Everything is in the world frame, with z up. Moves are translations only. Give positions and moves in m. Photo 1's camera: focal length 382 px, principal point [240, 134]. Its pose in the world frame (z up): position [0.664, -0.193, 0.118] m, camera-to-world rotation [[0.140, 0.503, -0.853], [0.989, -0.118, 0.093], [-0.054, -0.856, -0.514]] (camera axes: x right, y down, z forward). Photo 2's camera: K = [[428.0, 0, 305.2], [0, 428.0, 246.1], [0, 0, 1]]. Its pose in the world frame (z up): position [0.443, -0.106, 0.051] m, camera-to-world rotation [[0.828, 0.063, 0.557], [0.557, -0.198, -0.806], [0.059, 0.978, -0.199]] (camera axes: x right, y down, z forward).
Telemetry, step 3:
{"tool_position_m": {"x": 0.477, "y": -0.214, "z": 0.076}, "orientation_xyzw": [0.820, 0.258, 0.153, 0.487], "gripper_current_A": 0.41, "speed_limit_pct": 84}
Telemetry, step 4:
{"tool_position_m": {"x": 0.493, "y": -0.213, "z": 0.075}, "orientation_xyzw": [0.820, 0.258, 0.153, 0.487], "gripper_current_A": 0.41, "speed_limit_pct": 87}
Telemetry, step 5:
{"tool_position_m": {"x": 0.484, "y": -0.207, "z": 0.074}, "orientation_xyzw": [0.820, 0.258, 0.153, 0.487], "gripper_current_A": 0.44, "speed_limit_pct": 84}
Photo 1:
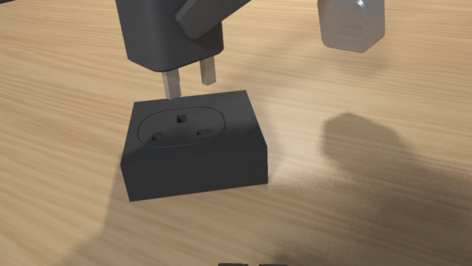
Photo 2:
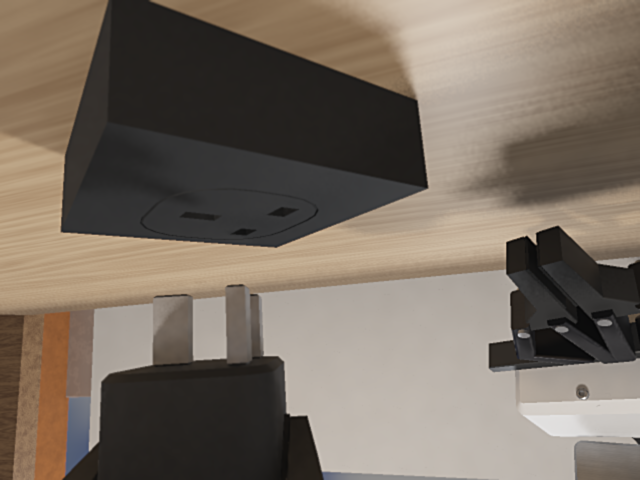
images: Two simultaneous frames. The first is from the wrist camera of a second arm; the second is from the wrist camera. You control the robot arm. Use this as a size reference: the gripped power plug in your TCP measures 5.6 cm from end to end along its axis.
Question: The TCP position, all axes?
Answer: {"x": 0.484, "y": -0.207, "z": 0.074}
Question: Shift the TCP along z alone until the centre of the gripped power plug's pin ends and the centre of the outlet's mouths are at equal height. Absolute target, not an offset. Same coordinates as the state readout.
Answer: {"x": 0.484, "y": -0.207, "z": 0.055}
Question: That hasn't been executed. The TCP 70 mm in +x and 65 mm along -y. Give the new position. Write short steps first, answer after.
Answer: Now at {"x": 0.484, "y": -0.207, "z": 0.074}
Move by {"x": 0.070, "y": -0.065, "z": 0.000}
x: 0.484 + 0.070 = 0.554
y: -0.207 - 0.065 = -0.272
z: 0.074 + 0.000 = 0.074
=> {"x": 0.554, "y": -0.272, "z": 0.074}
